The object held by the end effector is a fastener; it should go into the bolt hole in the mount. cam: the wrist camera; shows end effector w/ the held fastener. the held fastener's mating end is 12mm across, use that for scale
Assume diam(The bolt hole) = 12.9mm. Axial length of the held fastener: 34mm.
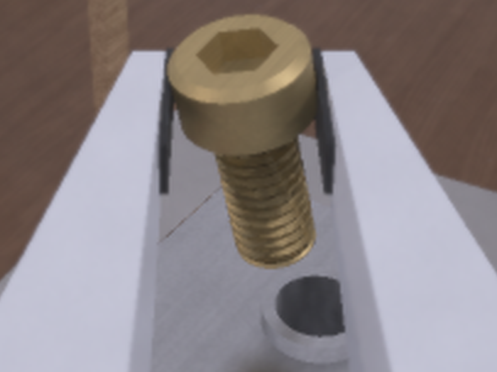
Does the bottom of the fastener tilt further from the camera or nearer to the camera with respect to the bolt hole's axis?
further

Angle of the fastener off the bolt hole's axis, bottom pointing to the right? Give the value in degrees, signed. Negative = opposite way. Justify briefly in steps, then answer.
Bottom at [276, 240]
30 mm back along its center line: [242, 75]
If it were straight, that would be at [281, 63]
The difference has a component of 38.4 px to the left
At about 7.67 px/mm, that's 38.4 / 7.67 = 5.0 mm
Its back end leans asin(5.0 / 30) = 10° that way, so its bottom points to the right
Final answer: 10
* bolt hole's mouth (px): [318, 305]
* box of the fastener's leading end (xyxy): [237, 212, 315, 270]
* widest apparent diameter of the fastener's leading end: 79 px
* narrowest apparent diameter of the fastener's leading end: 56 px
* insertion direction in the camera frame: [0.00, 0.87, 0.49]
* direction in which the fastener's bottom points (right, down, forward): [0.17, 0.82, 0.55]
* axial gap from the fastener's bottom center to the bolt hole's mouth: 11.1 mm
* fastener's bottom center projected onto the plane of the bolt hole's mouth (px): [274, 298]
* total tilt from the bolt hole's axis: 11°
